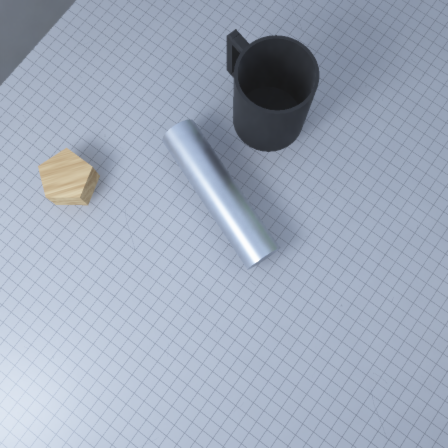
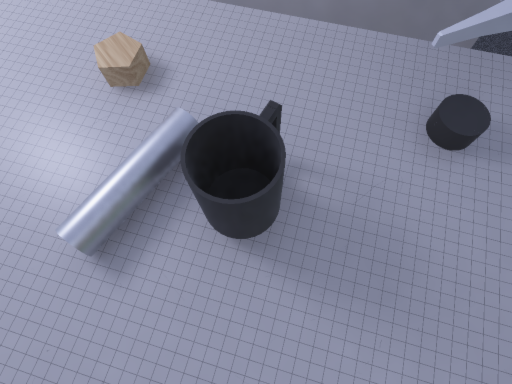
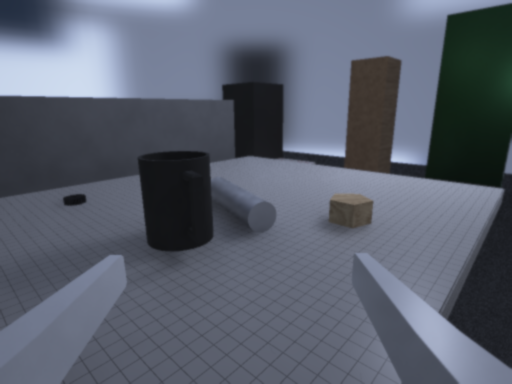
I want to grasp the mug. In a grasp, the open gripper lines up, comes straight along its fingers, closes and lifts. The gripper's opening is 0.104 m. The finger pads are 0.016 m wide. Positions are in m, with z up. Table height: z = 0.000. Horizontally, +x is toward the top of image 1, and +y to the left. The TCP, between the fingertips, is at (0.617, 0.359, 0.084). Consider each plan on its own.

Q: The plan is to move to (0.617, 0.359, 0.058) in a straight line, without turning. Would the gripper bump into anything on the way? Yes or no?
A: No

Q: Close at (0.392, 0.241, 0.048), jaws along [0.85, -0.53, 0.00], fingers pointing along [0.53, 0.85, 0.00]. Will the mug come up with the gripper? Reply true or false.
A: true

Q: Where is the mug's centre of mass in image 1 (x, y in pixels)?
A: (267, 96)

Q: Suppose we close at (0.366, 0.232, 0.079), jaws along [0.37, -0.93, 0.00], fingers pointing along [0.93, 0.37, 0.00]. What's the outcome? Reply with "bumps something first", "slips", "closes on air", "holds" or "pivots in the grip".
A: slips

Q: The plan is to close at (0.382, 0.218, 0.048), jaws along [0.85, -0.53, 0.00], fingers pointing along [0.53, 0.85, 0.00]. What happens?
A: A finger catches its edge, and pushes it aside.

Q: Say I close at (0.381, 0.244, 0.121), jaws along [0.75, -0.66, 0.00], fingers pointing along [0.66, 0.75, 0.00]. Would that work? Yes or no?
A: No
